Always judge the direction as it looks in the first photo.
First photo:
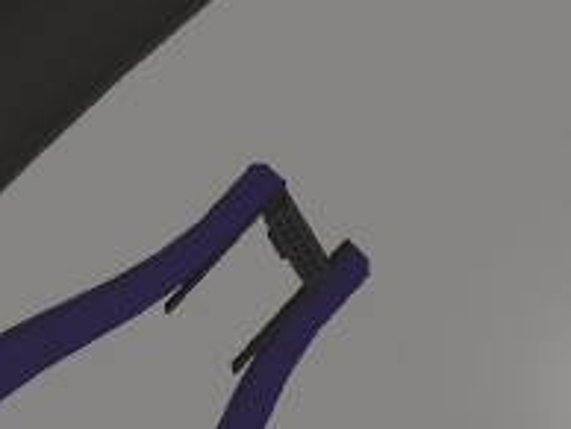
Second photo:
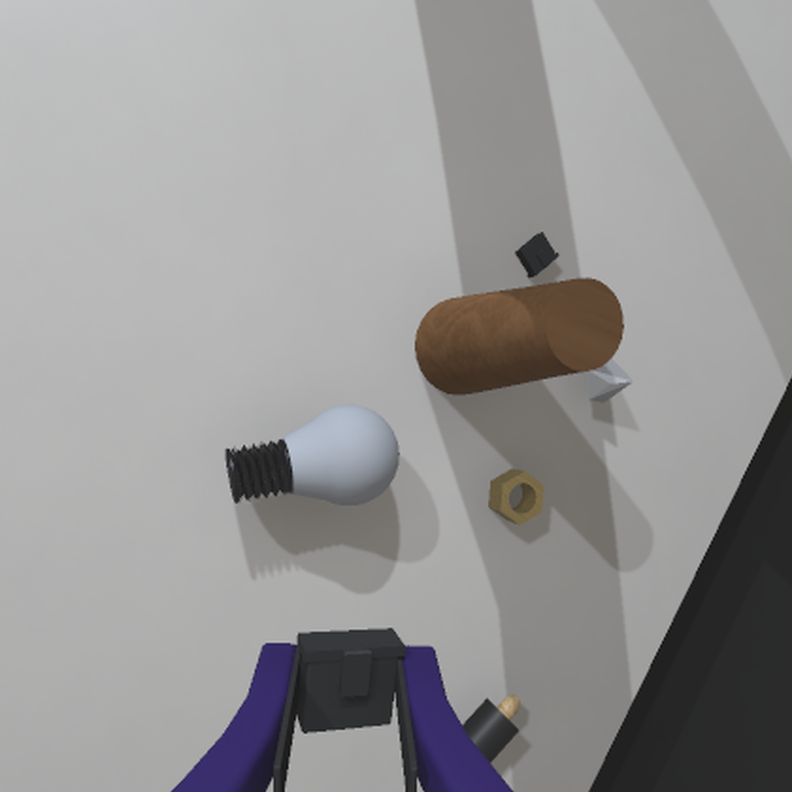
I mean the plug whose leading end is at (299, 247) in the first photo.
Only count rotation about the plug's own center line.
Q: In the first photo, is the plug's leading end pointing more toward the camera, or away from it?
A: toward
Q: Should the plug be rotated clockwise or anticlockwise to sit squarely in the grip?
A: anticlockwise
